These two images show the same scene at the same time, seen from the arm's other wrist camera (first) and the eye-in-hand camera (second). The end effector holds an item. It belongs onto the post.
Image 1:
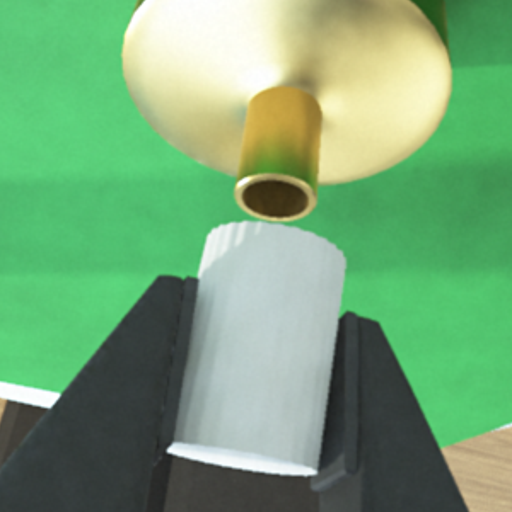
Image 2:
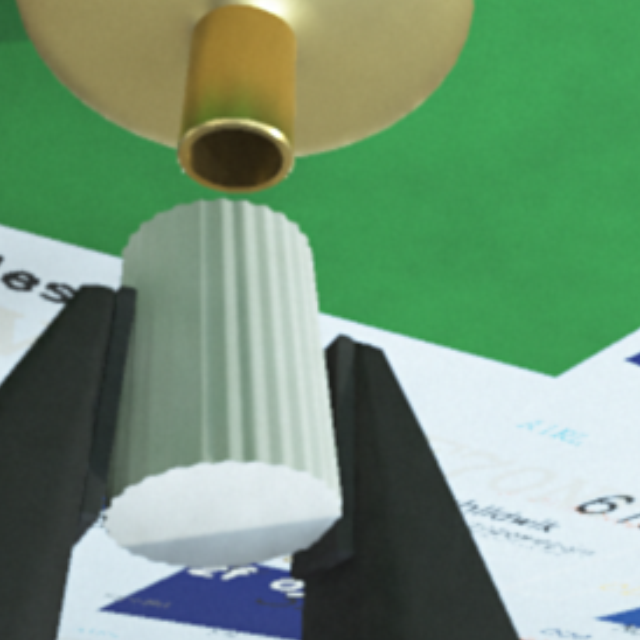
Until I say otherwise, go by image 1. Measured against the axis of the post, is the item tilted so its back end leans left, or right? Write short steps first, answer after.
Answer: Leading end at (276, 252)
20 mm back along its center line: (244, 418)
If it were straight, that would be at (259, 414)
The difference has a component of 15.1 px left
At about 9.22 px/mm, that's 15.1 / 9.22 = 1.6 mm
Its back end leans asin(1.6 / 20) = 5° that way, so its leading end points right
Final answer: left

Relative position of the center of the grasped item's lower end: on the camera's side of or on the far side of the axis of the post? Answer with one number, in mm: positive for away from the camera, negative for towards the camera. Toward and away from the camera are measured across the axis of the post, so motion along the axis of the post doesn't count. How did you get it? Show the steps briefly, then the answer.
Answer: Image 1: leading end at (276, 252), post at (275, 199)
Image 2: leading end at (217, 263), post at (235, 159)
Let g be the gap along the axis, d the offset away from image 1's camera, and s the offset to the right in image 1
s ≈ 0.9 mm
In image 1 it looks 6.6 mm out along the axis: 0.83 g + 0.56 d = 6.6
In image 2 it looks 9.7 mm out along the axis: 0.78 g - 0.62 d - 0.01 s = 9.7
Solving: g = 10.0 mm, d = -3.1 mm
Final answer: -3.1

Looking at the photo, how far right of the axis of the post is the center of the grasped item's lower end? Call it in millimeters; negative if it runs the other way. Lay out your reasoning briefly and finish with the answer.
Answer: Leading end at (276, 252), post at (275, 199)
Gap along the axis ≈ 10.0 mm
Pushed straight on, it lands at (283, 187)
Its miss has a component of 6.7 px right
Scale that way ≈ 7.39 px/mm
Offset = 6.7 / 7.39 = 0.9 mm
Final answer: 0.9

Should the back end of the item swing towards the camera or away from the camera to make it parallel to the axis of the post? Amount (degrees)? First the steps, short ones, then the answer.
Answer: If it were straight, the item would be seen about 60° from end-on
It's seen about 68° from end-on
Its back end leans 68 - 60 = 8° away from the camera, so its leading end points towards the camera
Final answer: towards, 8 degrees
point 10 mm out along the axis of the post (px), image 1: (268, 263)
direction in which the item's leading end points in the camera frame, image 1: [0.14, -0.86, 0.48]
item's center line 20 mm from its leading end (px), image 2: (222, 465)
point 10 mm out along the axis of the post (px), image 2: (229, 245)
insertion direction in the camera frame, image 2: [0.01, -0.78, 0.63]
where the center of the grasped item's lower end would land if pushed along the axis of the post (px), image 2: (224, 177)

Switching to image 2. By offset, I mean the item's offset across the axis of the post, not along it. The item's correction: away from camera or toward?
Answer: Toward the camera.
